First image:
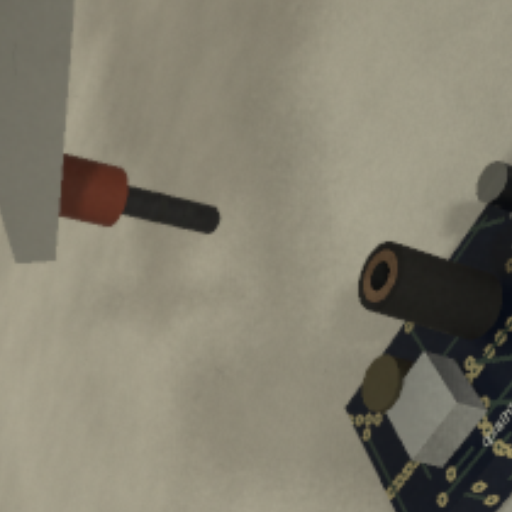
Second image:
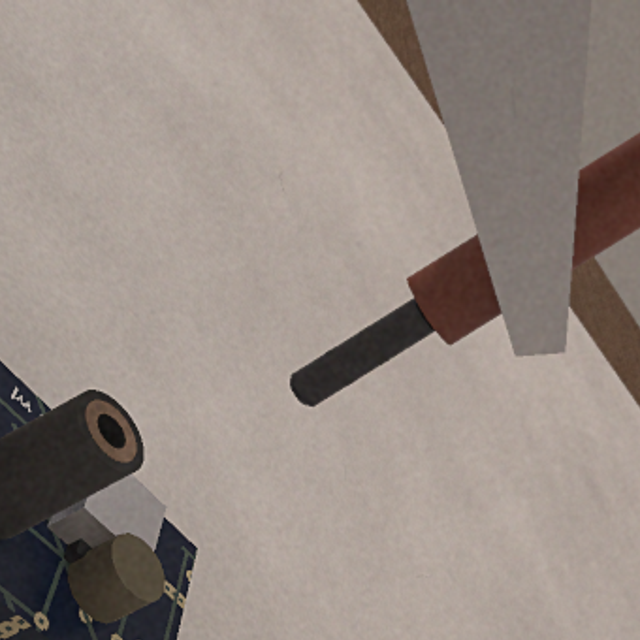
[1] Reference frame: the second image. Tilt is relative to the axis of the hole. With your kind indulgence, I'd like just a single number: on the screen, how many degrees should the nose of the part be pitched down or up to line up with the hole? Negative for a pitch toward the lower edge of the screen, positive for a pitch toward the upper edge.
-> +3.6°

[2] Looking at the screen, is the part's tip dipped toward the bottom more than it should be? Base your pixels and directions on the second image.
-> Yes

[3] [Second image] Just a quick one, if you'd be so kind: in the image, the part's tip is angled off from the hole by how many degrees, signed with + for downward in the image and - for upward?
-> +3.6°

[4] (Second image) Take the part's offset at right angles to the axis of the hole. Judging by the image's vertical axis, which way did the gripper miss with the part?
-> Down

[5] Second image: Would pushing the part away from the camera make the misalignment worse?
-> No

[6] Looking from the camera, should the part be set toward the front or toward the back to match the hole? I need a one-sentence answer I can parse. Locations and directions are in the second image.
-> It should be set toward the back.

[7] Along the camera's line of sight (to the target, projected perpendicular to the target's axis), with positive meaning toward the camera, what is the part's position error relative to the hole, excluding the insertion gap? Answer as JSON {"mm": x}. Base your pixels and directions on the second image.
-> {"mm": 4.8}

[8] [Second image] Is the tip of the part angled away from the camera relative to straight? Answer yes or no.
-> no

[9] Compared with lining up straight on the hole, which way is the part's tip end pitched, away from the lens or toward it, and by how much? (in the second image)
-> Toward the lens, 7.6°
